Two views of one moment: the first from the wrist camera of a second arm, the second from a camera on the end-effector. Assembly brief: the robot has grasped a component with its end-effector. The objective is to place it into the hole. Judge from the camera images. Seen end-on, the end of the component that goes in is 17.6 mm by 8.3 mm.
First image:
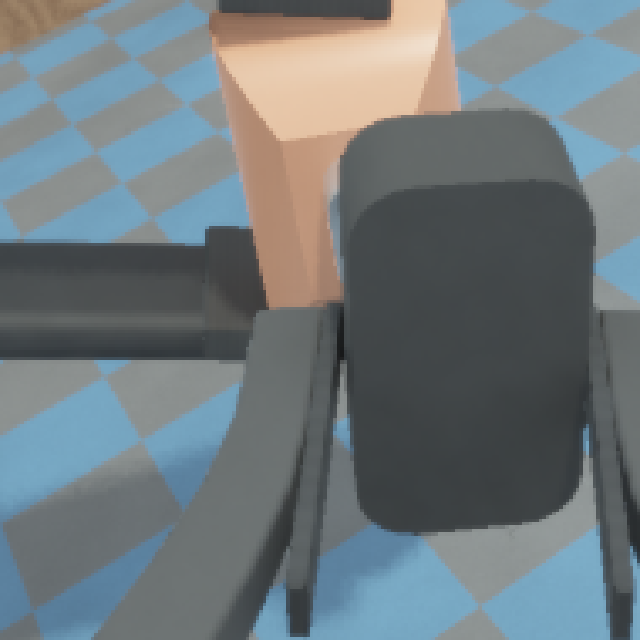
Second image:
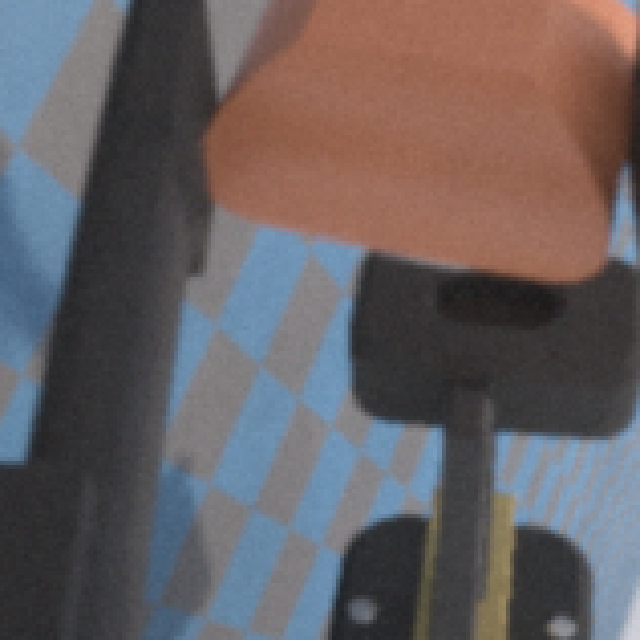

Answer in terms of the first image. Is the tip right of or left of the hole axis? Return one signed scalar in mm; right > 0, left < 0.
-9.2
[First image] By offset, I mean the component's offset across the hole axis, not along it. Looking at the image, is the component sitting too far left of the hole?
Yes
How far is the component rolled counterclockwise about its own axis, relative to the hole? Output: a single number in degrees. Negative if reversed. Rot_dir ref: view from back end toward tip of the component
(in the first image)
-7
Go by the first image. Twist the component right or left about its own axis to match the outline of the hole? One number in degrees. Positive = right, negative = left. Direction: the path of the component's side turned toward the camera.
7
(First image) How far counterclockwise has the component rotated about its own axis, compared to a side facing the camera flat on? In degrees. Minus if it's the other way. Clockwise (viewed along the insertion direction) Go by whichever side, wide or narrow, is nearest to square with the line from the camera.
-1
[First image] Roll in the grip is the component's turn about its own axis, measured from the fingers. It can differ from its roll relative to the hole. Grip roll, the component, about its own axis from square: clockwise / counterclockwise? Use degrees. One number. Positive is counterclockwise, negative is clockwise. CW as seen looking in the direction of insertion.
-13
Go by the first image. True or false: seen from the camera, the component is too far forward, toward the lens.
False
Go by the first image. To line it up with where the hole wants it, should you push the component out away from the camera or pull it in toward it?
Pull in
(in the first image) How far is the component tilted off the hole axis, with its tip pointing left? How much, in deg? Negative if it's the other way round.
0
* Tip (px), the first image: [365, 242]
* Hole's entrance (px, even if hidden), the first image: [454, 280]
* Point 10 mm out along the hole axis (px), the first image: [442, 229]
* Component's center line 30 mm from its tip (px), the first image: [348, 123]
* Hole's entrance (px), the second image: [496, 298]
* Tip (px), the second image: [429, 238]
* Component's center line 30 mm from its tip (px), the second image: [431, 62]
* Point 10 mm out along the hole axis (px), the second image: [499, 253]
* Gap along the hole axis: 21.5 mm
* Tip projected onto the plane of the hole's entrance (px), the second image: [429, 338]
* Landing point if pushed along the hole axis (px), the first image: [382, 350]
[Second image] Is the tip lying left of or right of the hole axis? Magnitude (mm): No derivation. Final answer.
Left, 9.1 mm
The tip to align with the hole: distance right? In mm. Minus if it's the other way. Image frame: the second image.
9.1
